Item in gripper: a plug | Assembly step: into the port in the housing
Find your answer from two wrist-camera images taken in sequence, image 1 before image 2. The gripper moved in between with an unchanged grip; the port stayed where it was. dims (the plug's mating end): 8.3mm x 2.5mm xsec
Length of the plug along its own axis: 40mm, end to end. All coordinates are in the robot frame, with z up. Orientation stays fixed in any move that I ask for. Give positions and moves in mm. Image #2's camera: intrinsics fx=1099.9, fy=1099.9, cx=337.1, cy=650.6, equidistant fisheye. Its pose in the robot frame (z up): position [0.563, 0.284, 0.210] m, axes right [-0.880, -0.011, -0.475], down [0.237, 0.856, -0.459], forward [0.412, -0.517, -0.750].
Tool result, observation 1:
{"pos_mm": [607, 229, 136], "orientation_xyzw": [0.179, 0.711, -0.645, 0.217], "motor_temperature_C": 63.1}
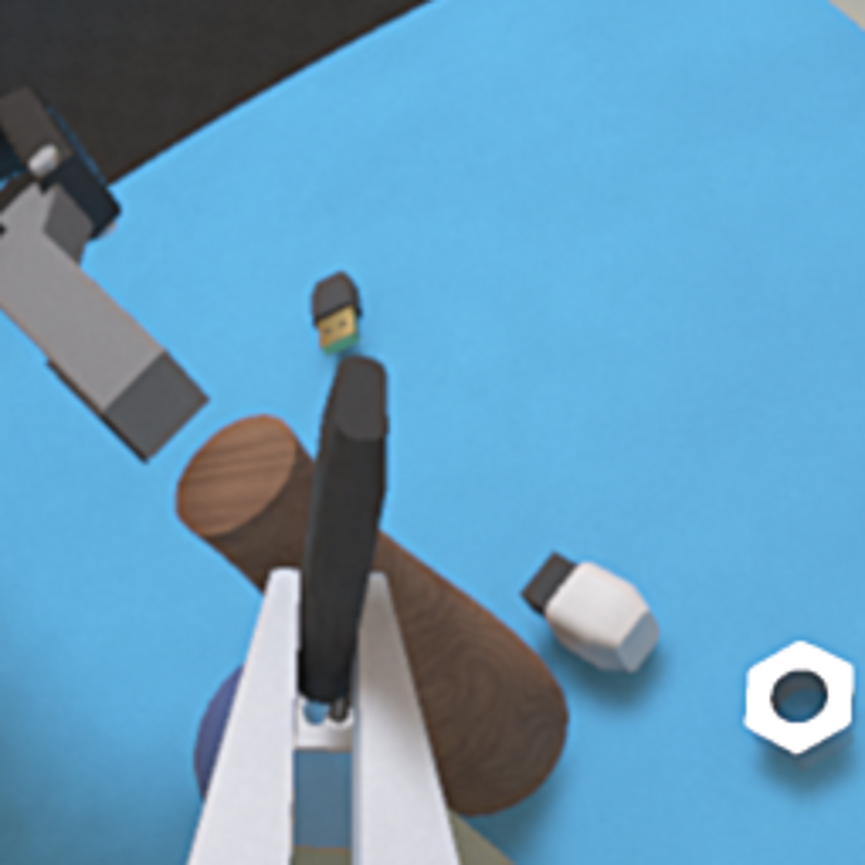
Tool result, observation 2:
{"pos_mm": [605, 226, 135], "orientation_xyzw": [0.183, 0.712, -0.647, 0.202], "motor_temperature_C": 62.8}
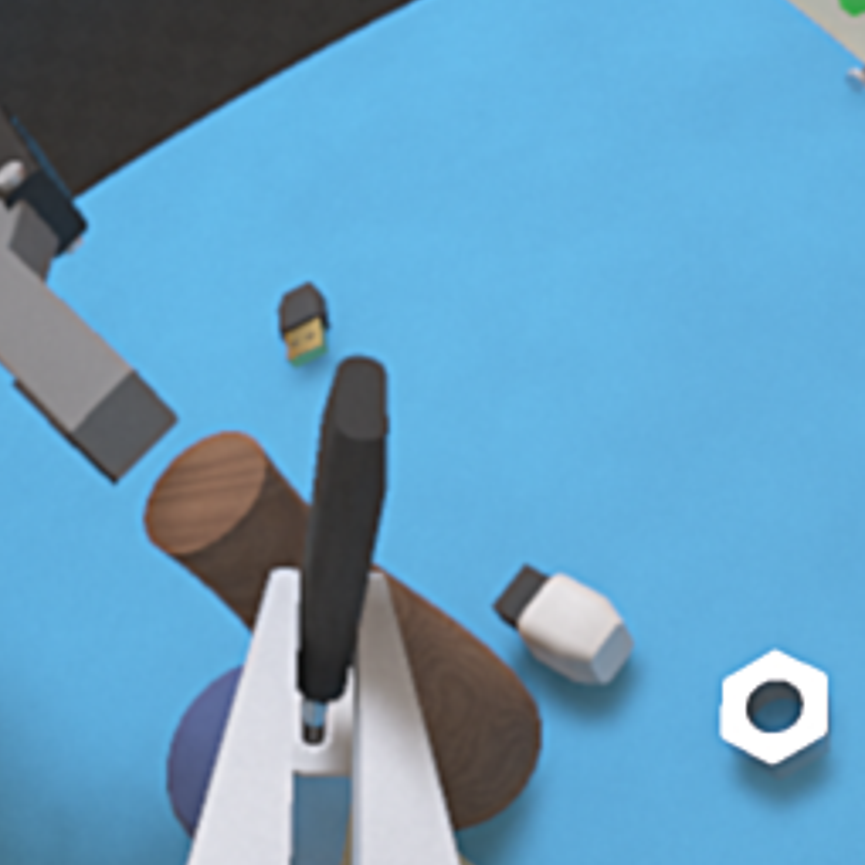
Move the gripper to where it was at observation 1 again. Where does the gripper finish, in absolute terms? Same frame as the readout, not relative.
[607, 229, 136]
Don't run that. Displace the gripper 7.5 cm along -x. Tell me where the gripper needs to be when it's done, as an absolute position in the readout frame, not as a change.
[530, 226, 135]
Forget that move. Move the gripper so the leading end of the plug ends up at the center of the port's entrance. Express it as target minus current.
[3, -1, -5]
